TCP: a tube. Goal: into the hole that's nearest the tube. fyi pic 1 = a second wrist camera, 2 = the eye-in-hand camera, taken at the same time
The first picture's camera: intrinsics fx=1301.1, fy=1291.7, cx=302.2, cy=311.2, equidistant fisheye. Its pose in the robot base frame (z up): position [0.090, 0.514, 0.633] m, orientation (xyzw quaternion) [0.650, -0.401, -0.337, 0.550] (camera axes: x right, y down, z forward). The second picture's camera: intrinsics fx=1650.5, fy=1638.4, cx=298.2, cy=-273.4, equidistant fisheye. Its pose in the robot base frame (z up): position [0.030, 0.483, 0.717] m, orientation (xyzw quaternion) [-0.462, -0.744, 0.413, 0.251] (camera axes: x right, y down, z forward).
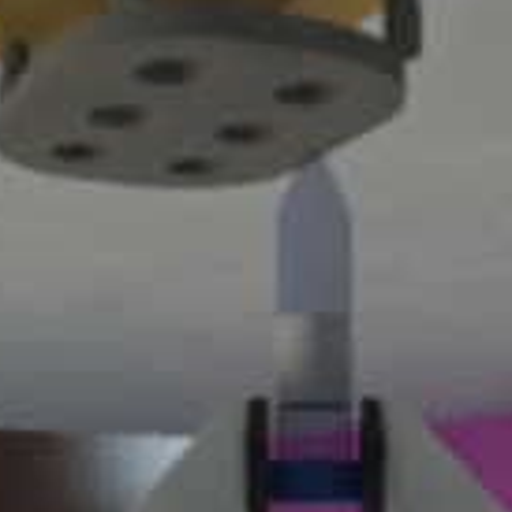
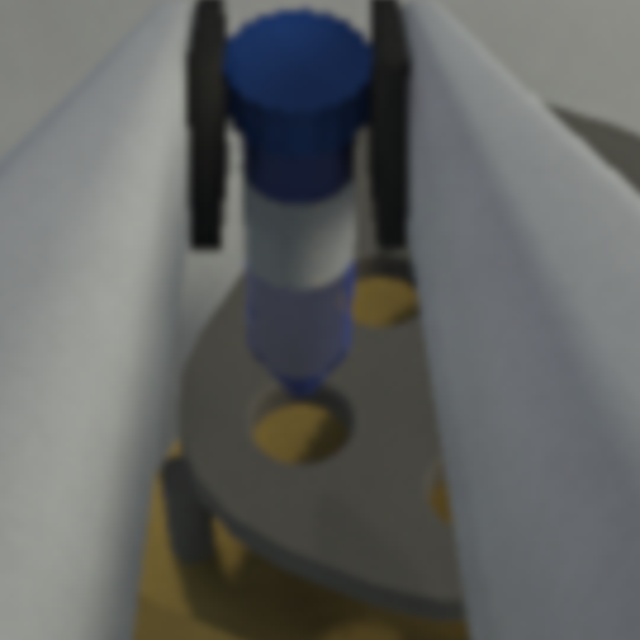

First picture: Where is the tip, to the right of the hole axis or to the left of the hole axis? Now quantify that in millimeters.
0.1 mm right

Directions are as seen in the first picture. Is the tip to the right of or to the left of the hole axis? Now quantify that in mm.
0.1 mm right

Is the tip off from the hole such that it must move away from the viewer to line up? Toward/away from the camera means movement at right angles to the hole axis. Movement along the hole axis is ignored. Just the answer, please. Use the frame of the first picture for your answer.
Yes
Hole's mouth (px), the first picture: x=312, y=95
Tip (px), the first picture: x=313, y=152
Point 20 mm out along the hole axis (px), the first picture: x=313, y=244
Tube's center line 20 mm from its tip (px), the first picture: x=314, y=306
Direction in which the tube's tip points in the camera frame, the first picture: [0.00, -0.99, 0.17]
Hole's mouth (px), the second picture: x=301, y=420
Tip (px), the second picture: x=299, y=388
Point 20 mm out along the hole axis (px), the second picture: x=299, y=300
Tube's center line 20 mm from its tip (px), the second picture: x=299, y=258
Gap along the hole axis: 8.3 mm
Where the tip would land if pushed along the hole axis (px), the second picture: x=300, y=434
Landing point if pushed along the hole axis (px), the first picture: x=313, y=91

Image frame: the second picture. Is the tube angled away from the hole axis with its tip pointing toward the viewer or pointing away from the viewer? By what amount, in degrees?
0°
